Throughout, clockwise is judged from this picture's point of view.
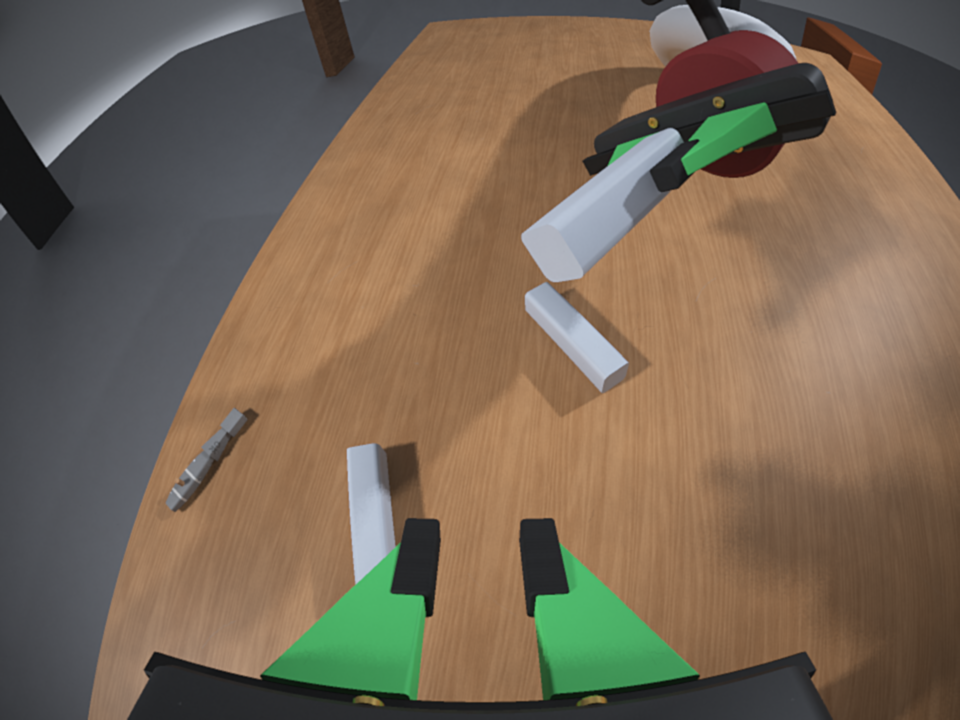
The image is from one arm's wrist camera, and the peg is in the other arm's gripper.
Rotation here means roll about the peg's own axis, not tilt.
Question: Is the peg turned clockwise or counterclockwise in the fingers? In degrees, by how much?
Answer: counterclockwise, 5 degrees
